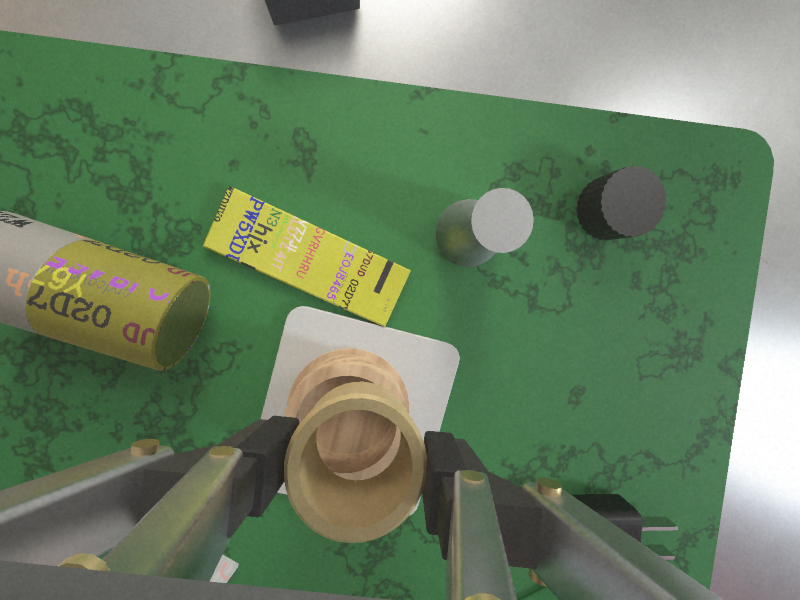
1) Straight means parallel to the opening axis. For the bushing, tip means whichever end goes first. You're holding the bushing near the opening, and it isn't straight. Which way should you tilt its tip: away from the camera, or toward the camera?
toward
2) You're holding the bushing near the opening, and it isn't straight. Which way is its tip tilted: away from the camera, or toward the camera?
away
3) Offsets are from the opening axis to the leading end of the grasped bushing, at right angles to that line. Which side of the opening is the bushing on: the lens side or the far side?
the lens side
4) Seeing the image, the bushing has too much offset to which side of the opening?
The right
